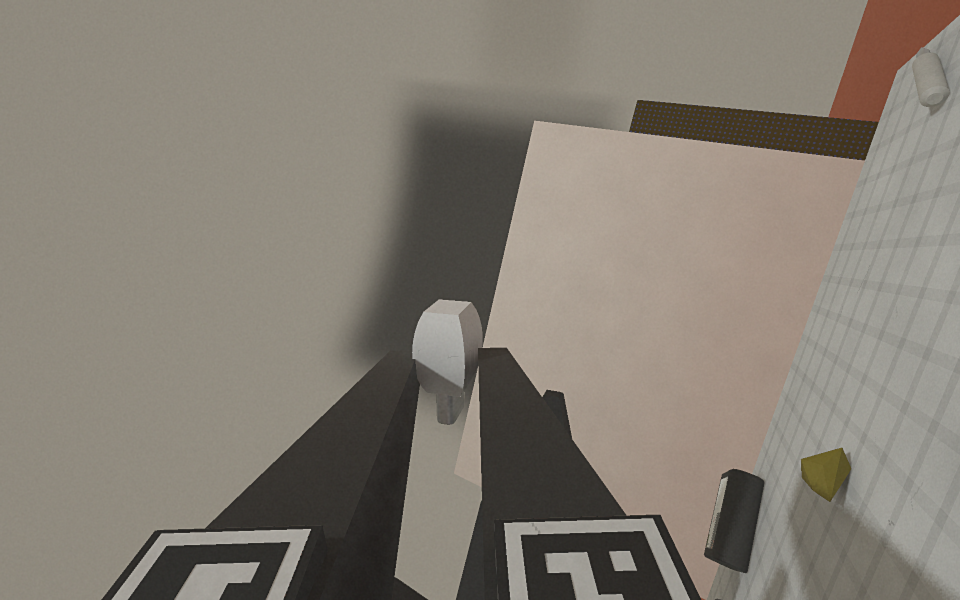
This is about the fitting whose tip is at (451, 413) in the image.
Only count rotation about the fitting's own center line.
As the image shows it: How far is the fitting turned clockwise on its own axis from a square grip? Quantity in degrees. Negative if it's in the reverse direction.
17
